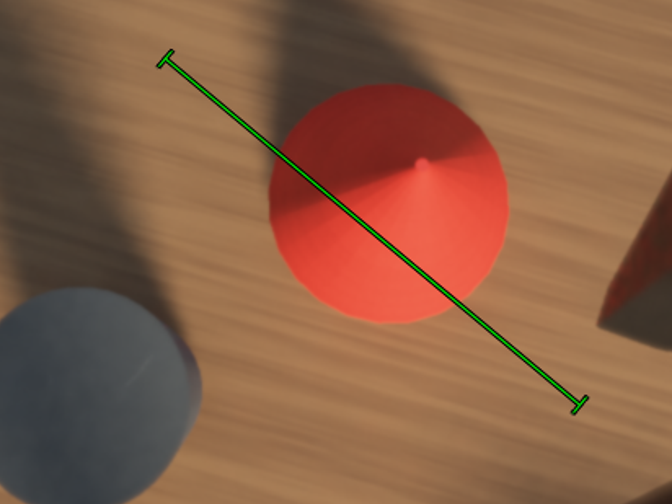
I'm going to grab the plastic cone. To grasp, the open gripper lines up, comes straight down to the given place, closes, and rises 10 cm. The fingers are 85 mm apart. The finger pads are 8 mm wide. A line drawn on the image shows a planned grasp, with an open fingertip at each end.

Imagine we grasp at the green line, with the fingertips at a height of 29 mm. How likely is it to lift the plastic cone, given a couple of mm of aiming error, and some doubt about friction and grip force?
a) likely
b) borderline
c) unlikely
c
